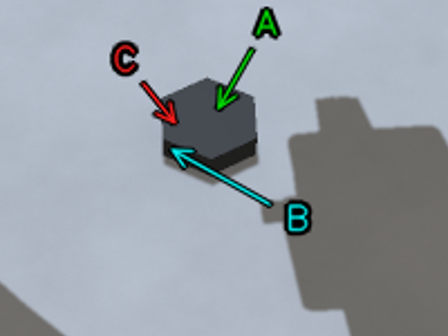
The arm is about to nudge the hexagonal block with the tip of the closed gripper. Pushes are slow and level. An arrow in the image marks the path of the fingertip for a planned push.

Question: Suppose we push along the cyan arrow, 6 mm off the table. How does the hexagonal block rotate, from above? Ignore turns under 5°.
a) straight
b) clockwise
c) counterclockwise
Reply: b
